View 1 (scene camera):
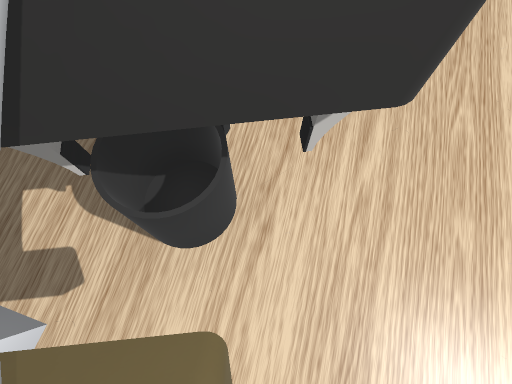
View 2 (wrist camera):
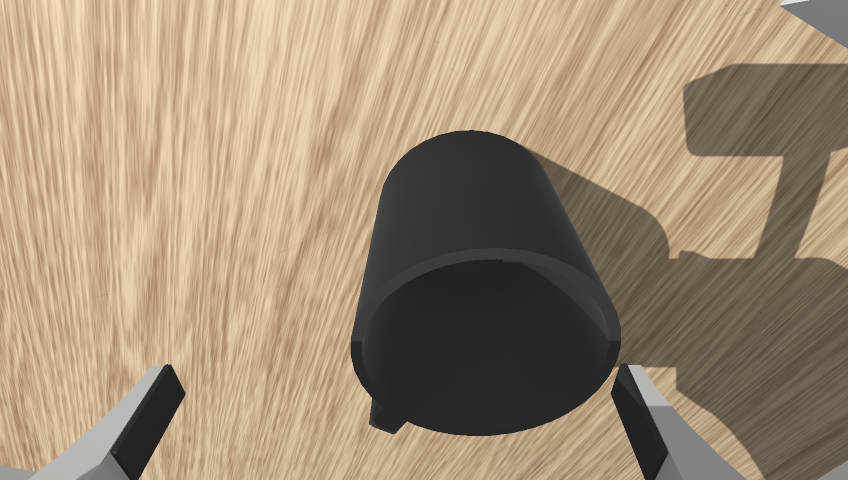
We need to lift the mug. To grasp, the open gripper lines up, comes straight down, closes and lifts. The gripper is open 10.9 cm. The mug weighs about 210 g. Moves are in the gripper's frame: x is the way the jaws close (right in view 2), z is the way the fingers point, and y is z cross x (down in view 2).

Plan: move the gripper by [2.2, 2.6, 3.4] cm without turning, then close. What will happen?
It's held firmly, and lifts cleanly.
